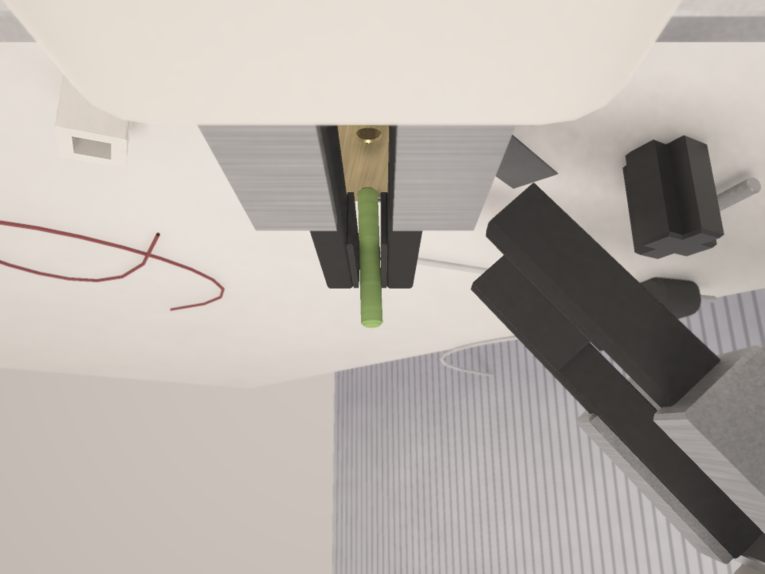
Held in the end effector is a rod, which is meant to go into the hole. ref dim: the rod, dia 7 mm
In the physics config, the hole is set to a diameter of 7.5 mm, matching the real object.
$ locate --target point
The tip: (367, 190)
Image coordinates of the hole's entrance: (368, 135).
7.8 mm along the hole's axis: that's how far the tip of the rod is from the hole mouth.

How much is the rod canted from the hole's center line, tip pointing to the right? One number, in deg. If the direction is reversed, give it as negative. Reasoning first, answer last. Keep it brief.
Tip at (367, 190)
30 mm back along its center line: (370, 272)
If it were straight, that would be at (367, 272)
The difference has a component of 2.4 px to the right
At about 3.02 px/mm, that's 2.4 / 3.02 = 0.8 mm
Its rear end leans asin(0.8 / 30) = 2° that way, so its tip points to the left
Answer: -2
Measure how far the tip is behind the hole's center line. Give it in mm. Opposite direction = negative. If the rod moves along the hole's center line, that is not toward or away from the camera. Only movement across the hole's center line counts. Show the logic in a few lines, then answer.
Tip at (367, 190), hole at (368, 135)
Gap along the axis ≈ 7.8 mm
Pushed straight in, it lands at (367, 169)
Its miss has a component of 34.1 px away from the viewer
Scale that way ≈ 1.53 px/mm
Offset = 34.1 / 1.53 = 22.3 mm
Answer: 22.3
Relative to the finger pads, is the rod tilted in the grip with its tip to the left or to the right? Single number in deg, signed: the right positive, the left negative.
-2
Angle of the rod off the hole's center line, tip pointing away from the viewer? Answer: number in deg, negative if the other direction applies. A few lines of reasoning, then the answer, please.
If it were straight, the rod would be seen about 64° from end-on
It's seen about 63° from end-on
Its rear end leans 64 - 63 = 1° toward the viewer, so its tip points away from the viewer
Answer: 1
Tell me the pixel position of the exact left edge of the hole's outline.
(356, 135)
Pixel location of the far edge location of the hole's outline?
(368, 141)
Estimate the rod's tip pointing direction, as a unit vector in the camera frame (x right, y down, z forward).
[-0.04, -0.95, 0.30]
